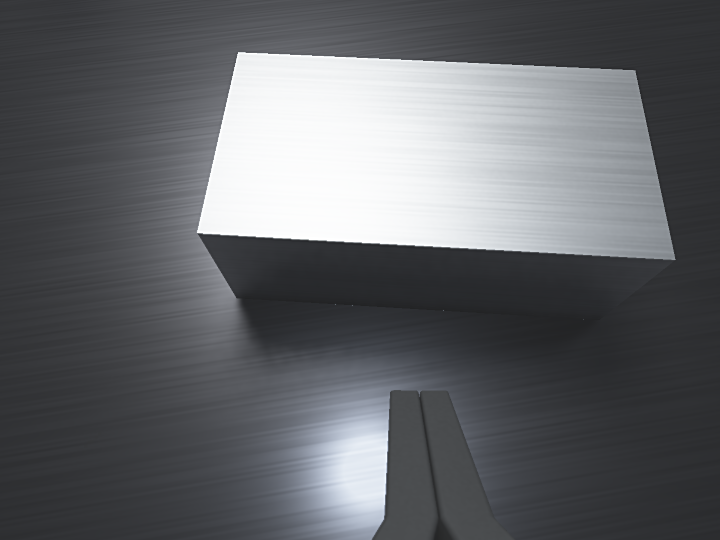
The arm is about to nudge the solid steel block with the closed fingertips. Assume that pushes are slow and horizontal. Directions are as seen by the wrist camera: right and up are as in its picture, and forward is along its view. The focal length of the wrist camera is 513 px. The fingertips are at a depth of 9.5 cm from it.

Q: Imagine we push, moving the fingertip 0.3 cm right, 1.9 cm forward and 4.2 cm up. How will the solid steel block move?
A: It slides along with almost no turn.

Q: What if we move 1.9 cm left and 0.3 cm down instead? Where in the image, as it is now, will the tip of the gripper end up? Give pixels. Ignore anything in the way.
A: (312, 454)
